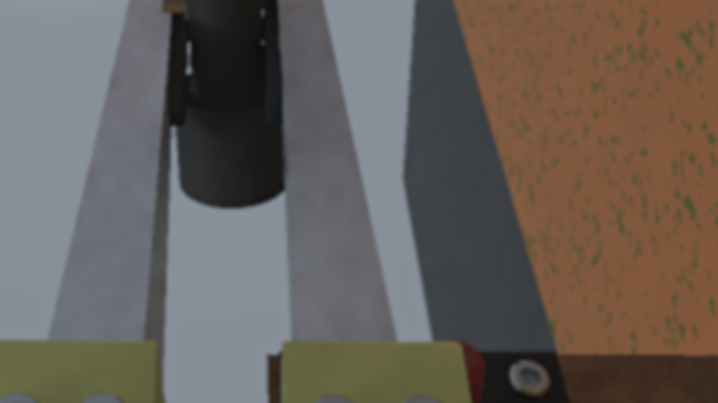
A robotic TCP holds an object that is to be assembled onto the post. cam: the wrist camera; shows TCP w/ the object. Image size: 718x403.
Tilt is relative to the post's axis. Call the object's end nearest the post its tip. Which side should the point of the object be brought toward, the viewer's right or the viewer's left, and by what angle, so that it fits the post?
The viewer's left, 3°
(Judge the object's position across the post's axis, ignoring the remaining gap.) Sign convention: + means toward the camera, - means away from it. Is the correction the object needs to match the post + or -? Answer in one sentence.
The correction is +.
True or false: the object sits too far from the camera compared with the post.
True
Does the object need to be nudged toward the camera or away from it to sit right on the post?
Toward it
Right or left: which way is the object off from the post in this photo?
It's off to the left.
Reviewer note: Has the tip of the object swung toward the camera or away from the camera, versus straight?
The tip has swung 20° toward the camera.
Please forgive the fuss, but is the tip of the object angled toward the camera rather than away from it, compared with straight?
Yes
